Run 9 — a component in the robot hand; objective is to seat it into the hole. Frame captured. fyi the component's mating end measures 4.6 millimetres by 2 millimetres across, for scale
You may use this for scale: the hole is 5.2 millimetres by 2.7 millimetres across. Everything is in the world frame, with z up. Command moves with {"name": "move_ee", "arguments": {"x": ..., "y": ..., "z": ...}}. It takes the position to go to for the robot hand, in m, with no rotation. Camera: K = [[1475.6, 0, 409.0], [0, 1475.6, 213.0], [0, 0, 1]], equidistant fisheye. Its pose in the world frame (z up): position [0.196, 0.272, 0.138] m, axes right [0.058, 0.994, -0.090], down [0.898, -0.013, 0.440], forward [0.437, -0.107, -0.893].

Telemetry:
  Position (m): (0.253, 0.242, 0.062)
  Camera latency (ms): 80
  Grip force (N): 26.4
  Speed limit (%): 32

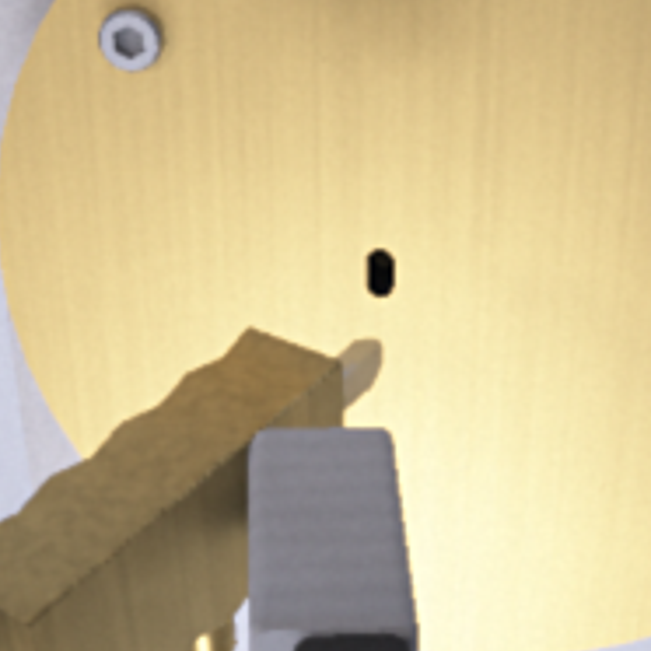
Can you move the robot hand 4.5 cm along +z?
{"name": "move_ee", "arguments": {"x": 0.253, "y": 0.242, "z": 0.107}}
